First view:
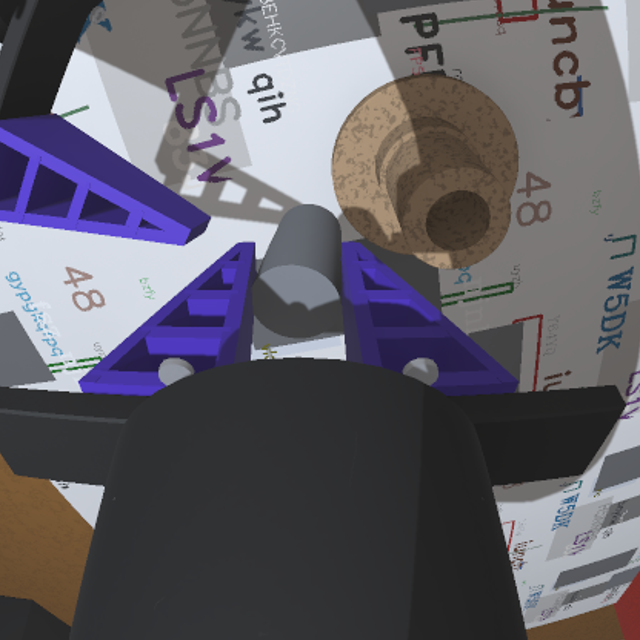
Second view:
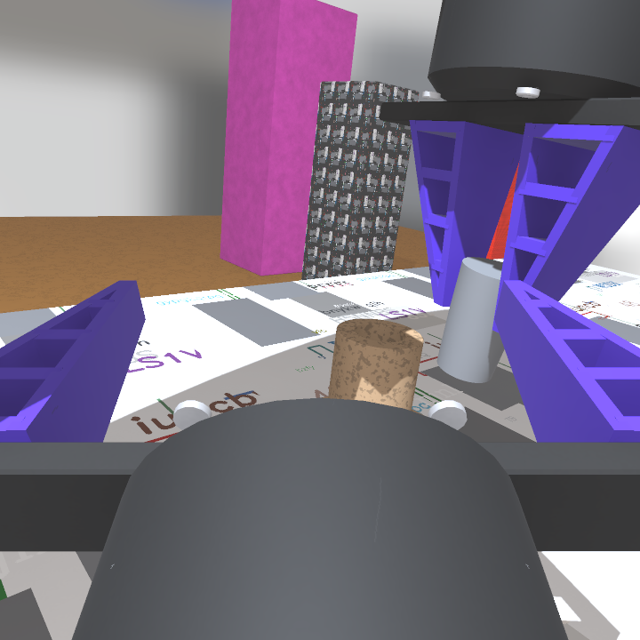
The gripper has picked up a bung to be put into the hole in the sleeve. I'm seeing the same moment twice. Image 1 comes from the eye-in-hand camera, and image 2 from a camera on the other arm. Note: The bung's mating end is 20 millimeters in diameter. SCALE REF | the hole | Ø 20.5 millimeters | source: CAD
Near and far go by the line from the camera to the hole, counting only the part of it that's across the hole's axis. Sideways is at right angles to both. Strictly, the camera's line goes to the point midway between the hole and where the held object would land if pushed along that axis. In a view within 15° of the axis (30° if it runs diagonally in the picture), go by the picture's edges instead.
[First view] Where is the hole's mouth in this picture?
(458, 221)

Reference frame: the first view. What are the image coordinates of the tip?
(310, 231)

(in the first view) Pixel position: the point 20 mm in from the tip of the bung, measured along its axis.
(301, 270)

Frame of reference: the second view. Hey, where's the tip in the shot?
(464, 368)

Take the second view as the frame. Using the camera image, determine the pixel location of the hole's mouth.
(380, 332)

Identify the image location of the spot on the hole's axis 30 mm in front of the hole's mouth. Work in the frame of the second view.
(391, 257)

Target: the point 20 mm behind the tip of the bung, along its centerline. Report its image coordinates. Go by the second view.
(483, 312)

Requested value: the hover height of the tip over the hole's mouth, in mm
4

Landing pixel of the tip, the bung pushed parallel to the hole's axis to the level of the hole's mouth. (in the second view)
(461, 379)

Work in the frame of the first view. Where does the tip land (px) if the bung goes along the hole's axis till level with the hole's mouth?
(309, 225)

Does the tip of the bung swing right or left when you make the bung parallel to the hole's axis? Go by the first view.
Left

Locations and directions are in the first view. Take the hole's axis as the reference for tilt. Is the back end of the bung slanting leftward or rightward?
It slants leftward.

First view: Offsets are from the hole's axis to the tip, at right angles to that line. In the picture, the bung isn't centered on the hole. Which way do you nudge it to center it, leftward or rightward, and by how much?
Rightward, 42 mm

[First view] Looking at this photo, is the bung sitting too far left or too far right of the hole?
It's sitting too far left.

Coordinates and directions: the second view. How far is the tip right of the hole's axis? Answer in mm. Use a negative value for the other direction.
31

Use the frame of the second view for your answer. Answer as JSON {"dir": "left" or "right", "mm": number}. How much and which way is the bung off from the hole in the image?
{"dir": "right", "mm": 31}
